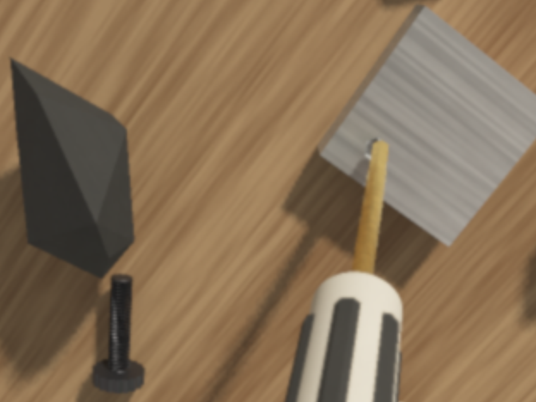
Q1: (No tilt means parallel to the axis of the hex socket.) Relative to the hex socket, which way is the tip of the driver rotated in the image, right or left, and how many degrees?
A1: Right, 10 degrees

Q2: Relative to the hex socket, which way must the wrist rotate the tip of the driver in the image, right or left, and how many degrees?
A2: Left, 10 degrees

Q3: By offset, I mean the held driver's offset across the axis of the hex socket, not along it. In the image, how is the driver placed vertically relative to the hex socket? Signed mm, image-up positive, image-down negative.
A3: +0.9 mm

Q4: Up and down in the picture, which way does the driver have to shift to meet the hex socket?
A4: Down

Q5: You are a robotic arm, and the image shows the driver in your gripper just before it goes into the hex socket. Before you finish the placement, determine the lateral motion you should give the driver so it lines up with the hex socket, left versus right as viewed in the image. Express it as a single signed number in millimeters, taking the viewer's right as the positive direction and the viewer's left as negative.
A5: -0.6 mm

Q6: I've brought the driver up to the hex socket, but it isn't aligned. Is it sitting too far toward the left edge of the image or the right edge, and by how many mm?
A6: The right edge, 0.6 mm

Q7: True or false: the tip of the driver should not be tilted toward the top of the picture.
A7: True

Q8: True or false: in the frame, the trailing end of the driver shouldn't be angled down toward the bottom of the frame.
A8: True
